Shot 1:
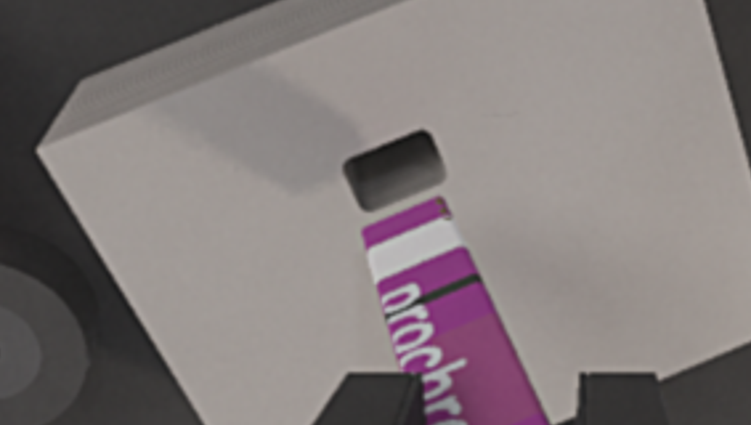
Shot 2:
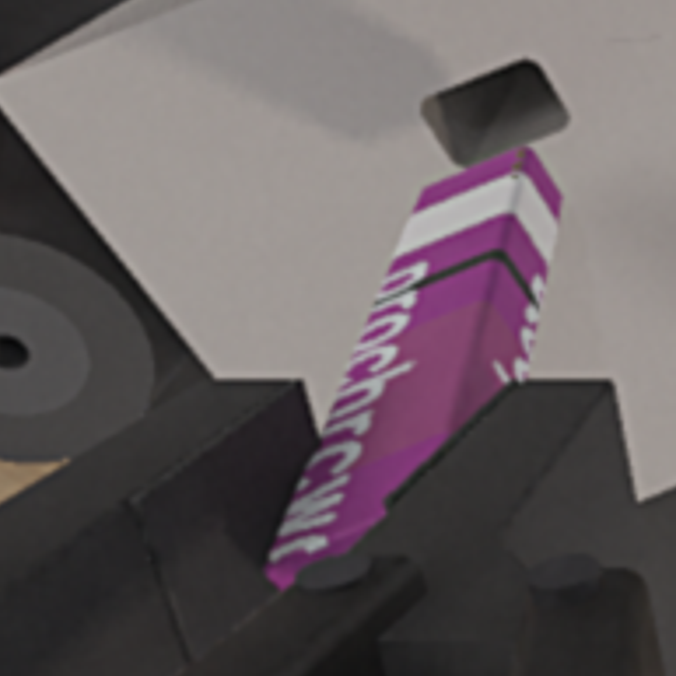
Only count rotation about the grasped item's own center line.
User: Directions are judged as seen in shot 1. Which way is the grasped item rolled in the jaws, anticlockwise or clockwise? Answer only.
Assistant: anticlockwise

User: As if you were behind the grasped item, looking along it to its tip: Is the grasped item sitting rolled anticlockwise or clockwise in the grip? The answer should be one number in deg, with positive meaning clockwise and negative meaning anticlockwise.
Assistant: -18

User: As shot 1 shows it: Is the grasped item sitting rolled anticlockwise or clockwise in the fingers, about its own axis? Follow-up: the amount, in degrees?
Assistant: 18° anticlockwise

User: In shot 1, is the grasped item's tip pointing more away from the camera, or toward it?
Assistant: away
